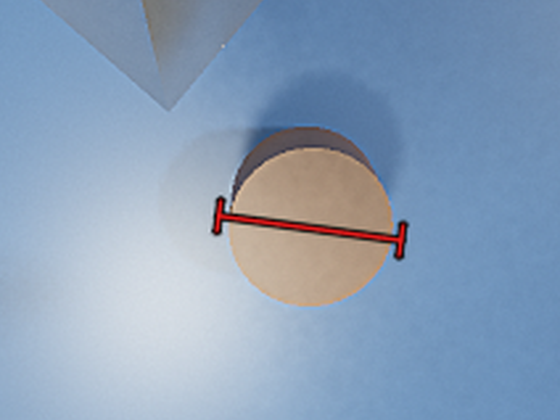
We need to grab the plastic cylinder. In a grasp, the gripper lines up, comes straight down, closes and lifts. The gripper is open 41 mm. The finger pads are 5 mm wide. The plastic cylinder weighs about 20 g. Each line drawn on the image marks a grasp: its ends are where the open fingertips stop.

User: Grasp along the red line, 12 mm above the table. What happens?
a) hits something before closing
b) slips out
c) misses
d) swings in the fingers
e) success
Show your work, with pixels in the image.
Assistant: Open fingertips: [218, 216] and [401, 240]
Way in: clear.
The fingers overlap it by 12 mm from their tips.
Width at the pads: 33 mm
Once gripped, the pads press on it head-on.
Weight: about 20 g
Center of mass: [307, 214], 3 mm horizontally from the middle of where it's gripped
The pads can hold that.
Answer: e
